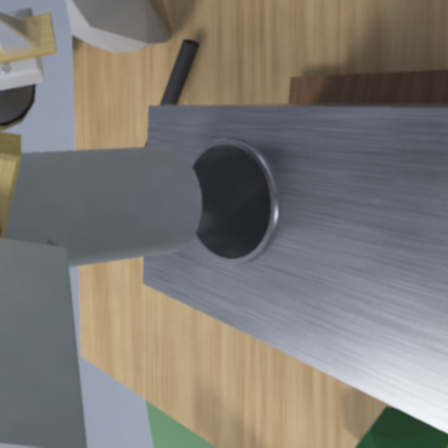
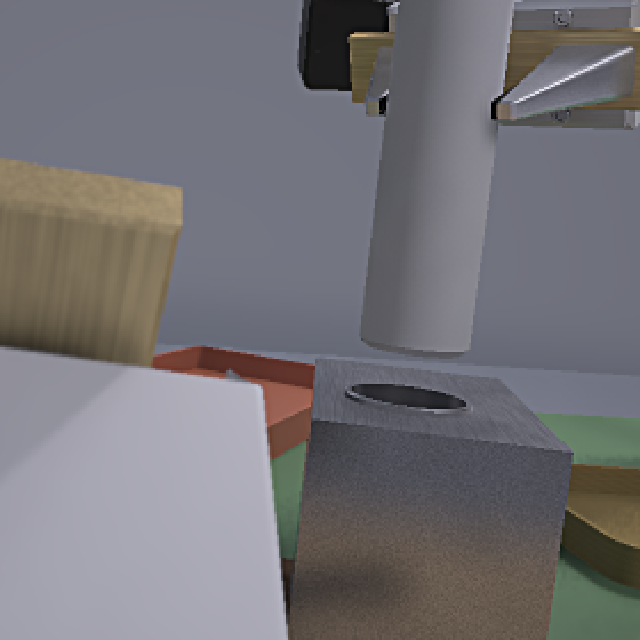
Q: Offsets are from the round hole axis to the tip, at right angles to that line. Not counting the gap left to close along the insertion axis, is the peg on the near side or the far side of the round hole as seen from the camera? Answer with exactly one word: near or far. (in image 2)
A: near
